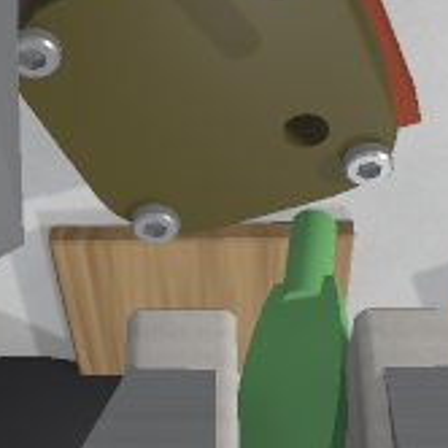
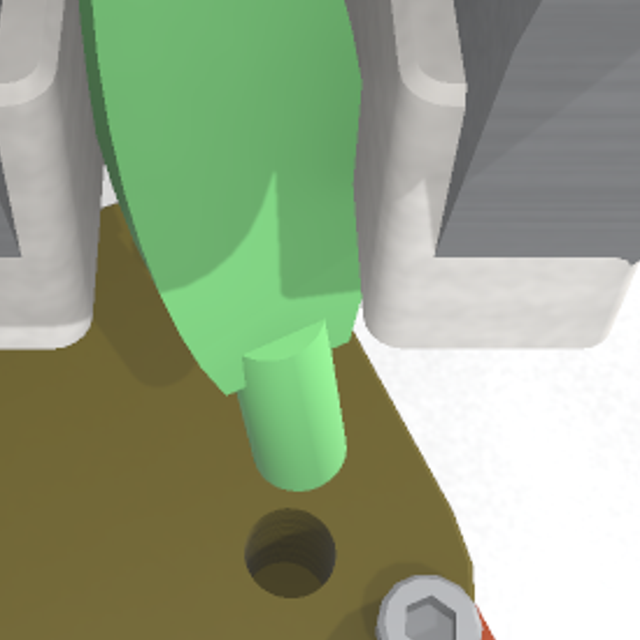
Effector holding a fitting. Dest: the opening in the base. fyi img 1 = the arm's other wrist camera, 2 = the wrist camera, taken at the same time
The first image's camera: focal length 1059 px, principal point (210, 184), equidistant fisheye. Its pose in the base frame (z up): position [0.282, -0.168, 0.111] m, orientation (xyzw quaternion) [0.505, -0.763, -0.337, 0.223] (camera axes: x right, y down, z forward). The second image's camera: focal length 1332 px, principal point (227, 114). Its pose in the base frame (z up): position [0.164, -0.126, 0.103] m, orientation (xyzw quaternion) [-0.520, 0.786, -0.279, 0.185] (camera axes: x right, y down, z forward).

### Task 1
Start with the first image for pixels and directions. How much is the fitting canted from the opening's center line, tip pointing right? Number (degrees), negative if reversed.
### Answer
+8
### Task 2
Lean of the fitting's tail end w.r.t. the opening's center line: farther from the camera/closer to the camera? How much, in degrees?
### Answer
7° closer
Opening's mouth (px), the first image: (305, 131)
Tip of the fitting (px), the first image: (313, 224)
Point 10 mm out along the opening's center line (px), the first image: (311, 190)
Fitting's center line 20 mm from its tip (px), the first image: (298, 360)
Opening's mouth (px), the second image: (290, 552)
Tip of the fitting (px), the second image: (299, 450)
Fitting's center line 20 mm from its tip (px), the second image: (251, 221)
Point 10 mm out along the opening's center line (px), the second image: (296, 488)
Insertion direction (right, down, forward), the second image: [0.00, 0.63, 0.78]
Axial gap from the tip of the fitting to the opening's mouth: 15.2 mm
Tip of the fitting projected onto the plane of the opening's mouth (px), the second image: (290, 552)
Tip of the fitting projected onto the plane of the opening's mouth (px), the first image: (305, 131)
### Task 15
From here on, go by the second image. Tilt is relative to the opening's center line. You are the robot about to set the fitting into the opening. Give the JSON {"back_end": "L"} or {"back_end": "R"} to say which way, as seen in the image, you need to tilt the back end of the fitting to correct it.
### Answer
{"back_end": "R"}
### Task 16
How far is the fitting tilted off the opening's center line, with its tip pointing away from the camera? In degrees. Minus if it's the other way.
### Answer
-5
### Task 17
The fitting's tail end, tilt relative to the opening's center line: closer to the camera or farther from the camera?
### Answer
Farther
